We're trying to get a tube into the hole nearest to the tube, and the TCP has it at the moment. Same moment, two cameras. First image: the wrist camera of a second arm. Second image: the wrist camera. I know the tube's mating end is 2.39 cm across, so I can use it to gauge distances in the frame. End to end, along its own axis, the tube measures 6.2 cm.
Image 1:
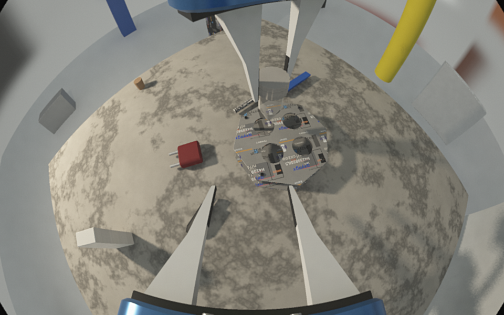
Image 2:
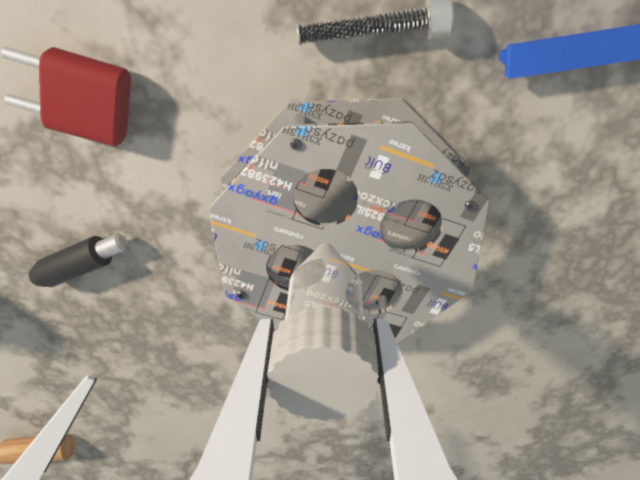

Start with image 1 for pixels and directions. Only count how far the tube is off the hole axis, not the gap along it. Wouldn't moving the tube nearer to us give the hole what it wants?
No

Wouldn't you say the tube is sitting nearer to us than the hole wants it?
Yes
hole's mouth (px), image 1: (263, 126)
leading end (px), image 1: (268, 118)
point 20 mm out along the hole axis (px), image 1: (264, 116)
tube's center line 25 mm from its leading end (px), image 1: (270, 103)
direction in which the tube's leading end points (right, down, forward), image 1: [0.02, 0.39, 0.92]
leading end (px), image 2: (326, 249)
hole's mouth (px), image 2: (325, 198)
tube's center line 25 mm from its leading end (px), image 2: (325, 294)
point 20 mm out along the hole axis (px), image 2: (325, 224)
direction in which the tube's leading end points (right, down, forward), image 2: [0.02, -0.57, 0.82]
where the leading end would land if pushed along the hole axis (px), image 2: (326, 214)
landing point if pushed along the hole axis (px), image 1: (267, 130)

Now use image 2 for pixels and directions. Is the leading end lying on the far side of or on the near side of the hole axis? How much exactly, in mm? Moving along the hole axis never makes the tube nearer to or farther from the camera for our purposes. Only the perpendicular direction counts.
7.4 mm to the far side

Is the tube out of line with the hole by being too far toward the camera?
No
